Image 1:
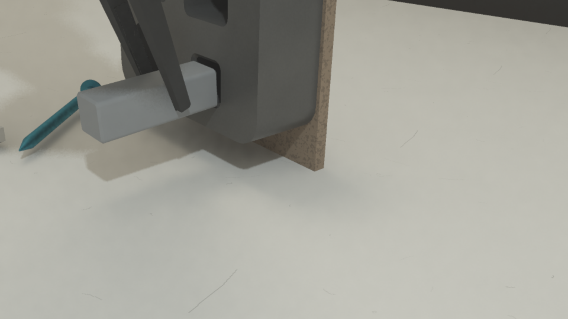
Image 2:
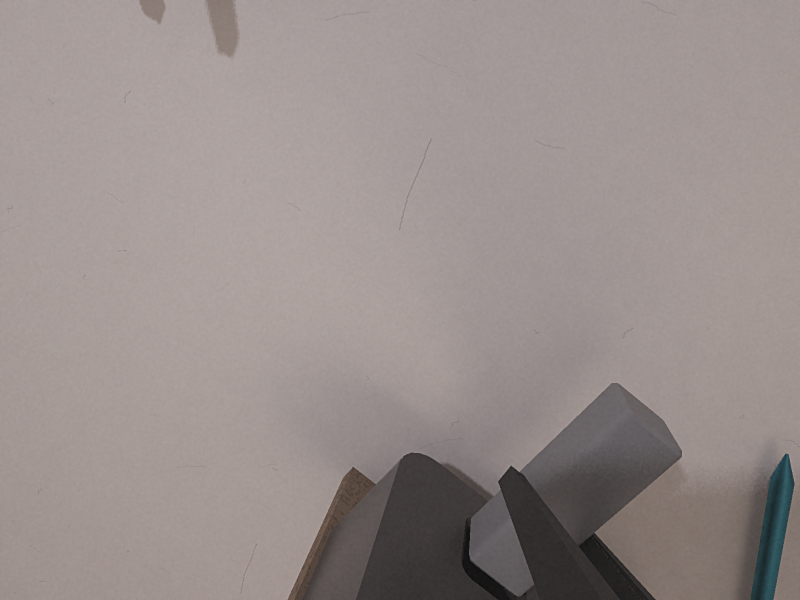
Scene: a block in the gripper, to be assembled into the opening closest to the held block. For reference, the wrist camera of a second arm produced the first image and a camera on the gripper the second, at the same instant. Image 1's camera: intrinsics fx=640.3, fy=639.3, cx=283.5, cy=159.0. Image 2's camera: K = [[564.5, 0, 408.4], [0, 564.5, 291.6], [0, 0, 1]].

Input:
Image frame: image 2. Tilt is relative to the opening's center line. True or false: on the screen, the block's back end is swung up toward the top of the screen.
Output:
True
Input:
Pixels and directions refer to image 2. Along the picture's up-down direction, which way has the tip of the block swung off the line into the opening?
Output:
Downward
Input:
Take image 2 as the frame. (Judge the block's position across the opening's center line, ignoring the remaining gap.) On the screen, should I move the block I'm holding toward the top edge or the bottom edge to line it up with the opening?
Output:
bottom
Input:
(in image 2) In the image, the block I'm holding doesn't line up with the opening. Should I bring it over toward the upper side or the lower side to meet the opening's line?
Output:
lower
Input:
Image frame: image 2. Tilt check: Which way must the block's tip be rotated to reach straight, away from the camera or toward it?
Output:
The tip must be rotated 3° away from the camera.
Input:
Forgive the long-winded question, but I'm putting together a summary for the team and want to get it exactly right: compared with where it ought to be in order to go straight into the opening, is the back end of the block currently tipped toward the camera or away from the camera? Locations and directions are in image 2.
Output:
Away
